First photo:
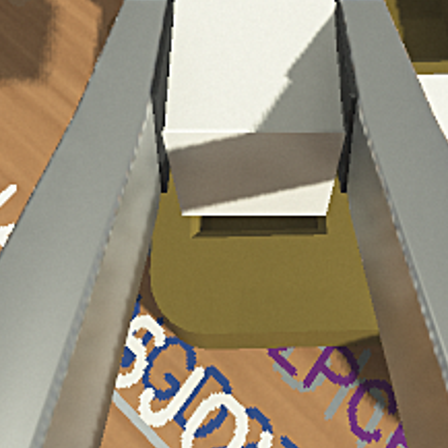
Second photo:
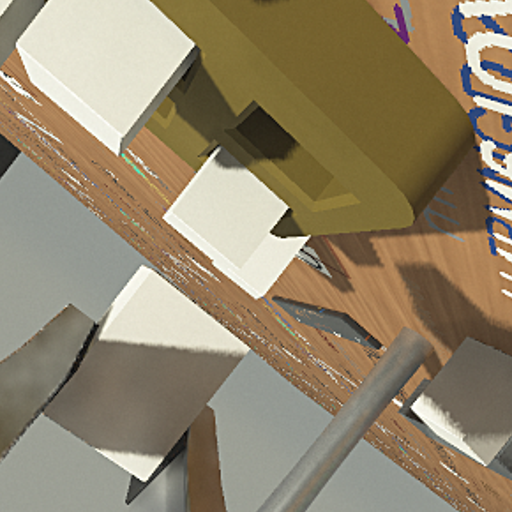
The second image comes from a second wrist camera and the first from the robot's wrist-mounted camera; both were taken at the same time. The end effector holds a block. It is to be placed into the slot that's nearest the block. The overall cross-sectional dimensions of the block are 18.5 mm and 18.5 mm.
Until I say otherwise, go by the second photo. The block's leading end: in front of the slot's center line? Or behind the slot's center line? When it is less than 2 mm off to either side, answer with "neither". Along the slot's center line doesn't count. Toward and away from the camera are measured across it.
In front
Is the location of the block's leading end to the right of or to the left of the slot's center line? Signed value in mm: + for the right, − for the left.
+2
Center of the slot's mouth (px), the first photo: (257, 169)
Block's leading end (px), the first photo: (253, 147)
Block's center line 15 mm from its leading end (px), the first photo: (253, 97)
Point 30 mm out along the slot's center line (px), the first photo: (257, 89)
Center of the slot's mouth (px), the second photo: (287, 163)
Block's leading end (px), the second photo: (193, 302)
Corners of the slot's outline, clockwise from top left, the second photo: (230, 134), (258, 108), (352, 197), (310, 207)
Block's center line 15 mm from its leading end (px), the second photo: (135, 376)
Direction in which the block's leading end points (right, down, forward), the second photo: [0.62, -0.79, -0.02]
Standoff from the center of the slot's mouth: 29 mm
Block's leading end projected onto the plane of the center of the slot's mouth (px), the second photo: (305, 159)
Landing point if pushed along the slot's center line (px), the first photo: (253, 215)
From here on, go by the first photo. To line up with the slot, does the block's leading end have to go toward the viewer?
No
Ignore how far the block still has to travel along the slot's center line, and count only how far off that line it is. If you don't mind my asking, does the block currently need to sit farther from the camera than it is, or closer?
farther
